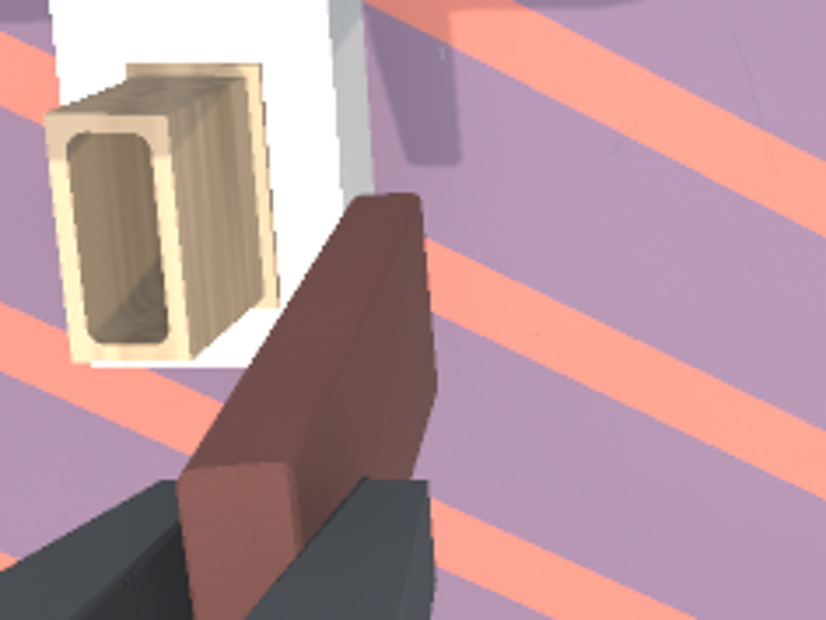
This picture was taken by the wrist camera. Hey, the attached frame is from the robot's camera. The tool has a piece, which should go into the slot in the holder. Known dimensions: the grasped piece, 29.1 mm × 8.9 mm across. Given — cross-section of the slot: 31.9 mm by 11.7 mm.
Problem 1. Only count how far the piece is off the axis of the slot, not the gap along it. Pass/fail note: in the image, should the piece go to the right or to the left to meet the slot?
To the left
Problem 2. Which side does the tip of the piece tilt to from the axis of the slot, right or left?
left
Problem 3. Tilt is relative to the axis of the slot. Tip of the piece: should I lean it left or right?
Right.
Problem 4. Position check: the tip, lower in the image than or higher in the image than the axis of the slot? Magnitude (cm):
lower, 0.31 cm
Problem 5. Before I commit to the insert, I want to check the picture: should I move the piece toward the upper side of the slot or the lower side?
Move it toward the upper side in the picture.
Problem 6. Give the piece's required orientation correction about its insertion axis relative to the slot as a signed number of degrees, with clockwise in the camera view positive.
1.6°
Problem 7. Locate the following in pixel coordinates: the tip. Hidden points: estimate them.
(395, 297)
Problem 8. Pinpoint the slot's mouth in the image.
(118, 240)
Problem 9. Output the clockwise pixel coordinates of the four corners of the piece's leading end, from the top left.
(353, 197), (417, 194), (435, 392), (373, 397)
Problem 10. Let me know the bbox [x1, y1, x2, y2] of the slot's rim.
[63, 131, 171, 345]
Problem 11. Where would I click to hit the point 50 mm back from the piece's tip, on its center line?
(321, 469)
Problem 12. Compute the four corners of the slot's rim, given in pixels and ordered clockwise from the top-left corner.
(63, 131), (149, 133), (171, 345), (88, 345)
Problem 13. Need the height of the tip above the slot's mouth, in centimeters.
1.76 cm
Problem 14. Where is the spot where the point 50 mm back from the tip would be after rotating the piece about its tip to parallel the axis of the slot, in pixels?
(246, 467)
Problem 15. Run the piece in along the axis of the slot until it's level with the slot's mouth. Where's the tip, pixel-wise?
(431, 255)
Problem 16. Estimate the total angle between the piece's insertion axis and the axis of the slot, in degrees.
8.3°
